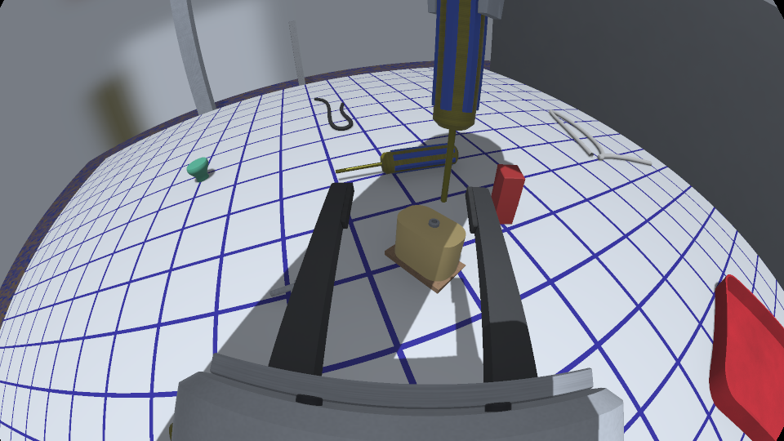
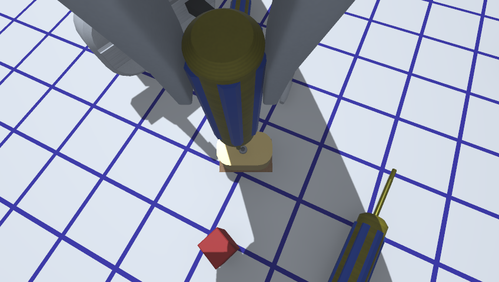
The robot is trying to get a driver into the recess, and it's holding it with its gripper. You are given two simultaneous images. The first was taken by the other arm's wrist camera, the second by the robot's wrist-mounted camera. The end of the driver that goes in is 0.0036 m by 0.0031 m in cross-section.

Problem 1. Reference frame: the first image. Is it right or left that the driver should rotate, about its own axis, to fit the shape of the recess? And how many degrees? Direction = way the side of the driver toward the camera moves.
Can't tell exactly from this view: probably between 44° left and 7° right. I'd look again from closer, or from another side.
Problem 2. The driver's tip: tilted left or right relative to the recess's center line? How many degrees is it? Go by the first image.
Right, 2°
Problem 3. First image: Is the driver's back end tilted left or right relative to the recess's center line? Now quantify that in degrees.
Left, 2°
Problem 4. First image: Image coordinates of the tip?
[443, 201]
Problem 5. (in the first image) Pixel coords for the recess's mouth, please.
[434, 221]
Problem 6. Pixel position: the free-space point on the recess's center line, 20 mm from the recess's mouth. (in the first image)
[439, 192]
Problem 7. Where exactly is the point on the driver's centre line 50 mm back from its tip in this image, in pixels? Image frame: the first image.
[454, 114]
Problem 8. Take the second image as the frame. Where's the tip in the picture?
[238, 147]
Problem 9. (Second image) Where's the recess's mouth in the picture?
[242, 149]
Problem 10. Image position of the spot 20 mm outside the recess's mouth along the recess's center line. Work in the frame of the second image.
[241, 142]
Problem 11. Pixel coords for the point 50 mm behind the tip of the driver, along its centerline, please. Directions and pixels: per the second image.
[235, 126]
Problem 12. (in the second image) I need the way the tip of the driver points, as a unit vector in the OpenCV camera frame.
[0.00, 0.24, 0.97]
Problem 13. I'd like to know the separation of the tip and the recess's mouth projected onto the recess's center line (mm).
14.5 mm
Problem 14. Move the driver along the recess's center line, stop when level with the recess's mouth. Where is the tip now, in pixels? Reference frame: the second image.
[239, 152]
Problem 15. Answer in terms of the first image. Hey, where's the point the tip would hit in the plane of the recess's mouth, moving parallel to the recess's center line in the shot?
[439, 221]
